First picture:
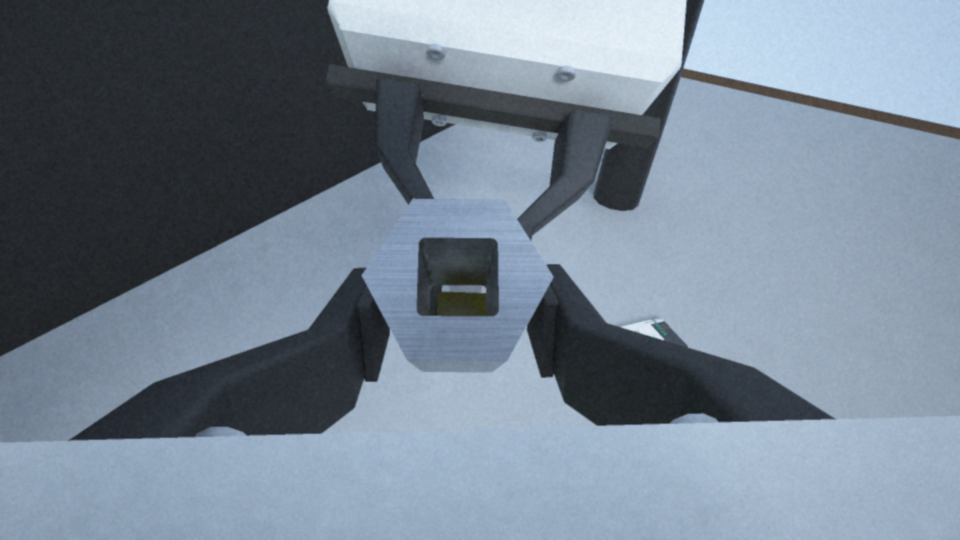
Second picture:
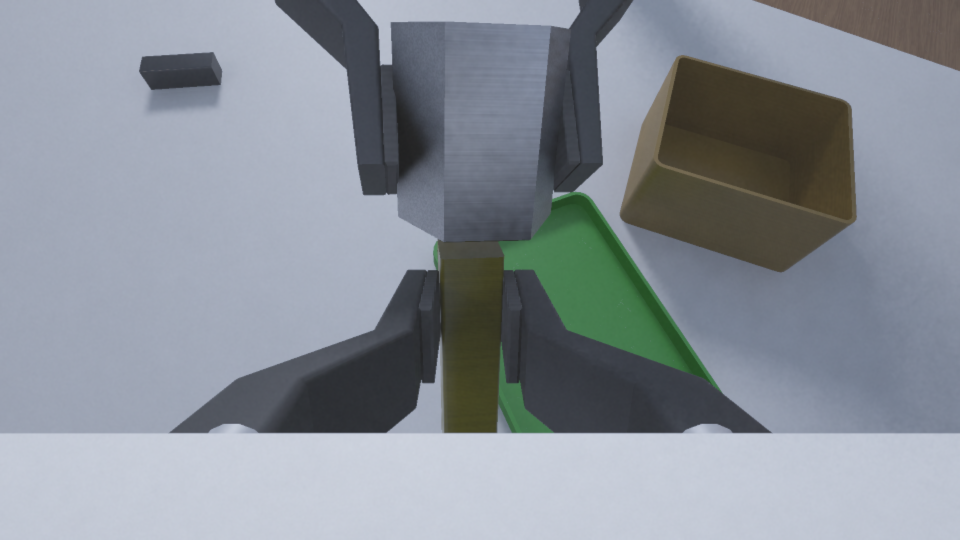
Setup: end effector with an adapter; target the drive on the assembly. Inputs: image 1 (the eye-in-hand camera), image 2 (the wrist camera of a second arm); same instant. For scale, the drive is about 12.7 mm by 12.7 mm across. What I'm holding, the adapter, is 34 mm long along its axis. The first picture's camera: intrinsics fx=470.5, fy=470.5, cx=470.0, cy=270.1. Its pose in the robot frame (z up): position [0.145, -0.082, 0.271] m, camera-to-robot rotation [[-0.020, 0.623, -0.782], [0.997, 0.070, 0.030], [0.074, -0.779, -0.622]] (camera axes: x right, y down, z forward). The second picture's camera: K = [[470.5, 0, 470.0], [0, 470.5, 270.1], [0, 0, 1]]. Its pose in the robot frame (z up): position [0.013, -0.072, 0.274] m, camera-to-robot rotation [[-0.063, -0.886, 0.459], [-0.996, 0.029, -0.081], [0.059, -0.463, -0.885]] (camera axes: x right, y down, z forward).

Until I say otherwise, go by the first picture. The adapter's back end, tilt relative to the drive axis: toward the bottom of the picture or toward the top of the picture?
Up
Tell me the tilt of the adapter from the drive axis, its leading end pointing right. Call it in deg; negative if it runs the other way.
1
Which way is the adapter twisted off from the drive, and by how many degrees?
Counterclockwise, 2°
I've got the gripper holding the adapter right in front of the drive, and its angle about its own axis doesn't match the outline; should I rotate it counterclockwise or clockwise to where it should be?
Rotate it 2° clockwise.
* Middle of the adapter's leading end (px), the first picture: (458, 313)
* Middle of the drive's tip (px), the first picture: (462, 317)
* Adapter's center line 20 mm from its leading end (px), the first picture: (458, 294)
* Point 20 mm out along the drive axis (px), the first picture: (465, 304)
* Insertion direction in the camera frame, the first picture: [-0.05, 0.23, 0.97]
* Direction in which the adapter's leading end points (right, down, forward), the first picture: [-0.03, 0.26, 0.96]
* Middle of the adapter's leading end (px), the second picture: (475, 216)
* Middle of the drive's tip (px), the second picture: (469, 246)
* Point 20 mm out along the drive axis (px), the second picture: (470, 147)
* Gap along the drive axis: 6.5 mm
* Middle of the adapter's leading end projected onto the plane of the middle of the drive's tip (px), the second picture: (475, 246)
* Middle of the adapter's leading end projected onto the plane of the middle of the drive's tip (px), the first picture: (457, 316)
